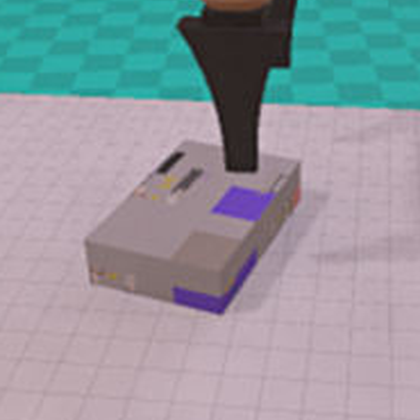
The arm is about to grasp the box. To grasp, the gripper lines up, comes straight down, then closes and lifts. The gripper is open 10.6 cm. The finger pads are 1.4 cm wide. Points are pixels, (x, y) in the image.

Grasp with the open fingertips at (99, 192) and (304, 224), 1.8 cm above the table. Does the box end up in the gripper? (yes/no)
yes
